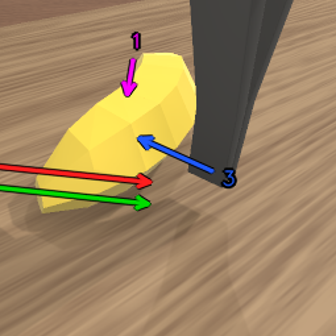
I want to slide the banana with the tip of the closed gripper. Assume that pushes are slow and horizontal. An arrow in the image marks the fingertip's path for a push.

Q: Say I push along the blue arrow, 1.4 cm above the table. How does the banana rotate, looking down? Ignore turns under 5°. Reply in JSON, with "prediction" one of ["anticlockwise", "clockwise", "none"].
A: {"prediction": "clockwise"}
